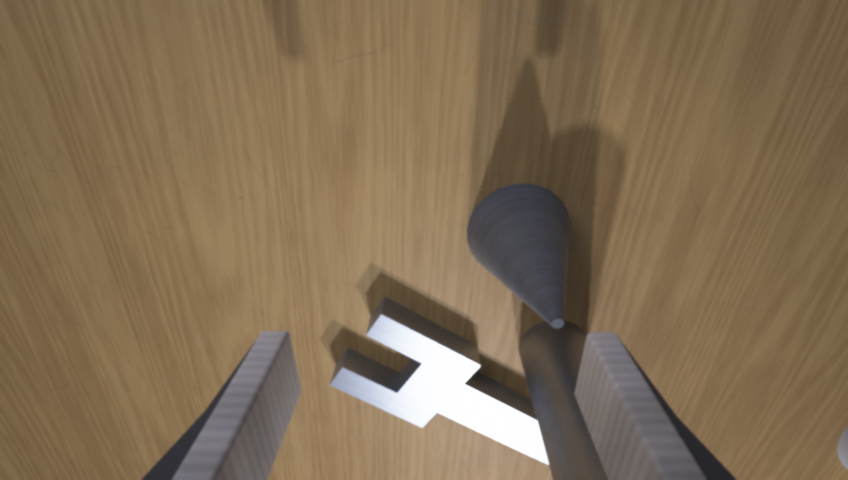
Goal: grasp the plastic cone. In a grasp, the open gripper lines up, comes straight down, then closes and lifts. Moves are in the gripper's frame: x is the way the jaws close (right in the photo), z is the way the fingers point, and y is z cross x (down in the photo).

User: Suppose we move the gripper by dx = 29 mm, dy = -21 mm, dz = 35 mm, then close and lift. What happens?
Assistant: A finger catches its edge, and pushes it aside.

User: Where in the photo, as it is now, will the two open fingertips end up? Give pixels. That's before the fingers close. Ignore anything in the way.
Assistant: [404, 241] and [643, 240]

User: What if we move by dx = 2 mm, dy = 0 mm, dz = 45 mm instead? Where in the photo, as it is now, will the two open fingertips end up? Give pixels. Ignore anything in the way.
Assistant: [339, 277] and [546, 277]

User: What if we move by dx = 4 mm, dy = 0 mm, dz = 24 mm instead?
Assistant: [330, 311] and [568, 312]

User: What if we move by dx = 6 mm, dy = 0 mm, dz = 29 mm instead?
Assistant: [339, 301] and [569, 302]

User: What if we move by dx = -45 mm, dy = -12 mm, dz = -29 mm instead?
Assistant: [24, 420] and [407, 425]

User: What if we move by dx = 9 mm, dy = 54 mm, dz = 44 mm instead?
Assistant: [366, 384] and [547, 386]

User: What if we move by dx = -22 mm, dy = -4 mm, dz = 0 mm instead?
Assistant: [215, 350] and [499, 352]

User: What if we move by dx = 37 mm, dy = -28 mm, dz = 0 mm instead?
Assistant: [428, 277] and [755, 278]
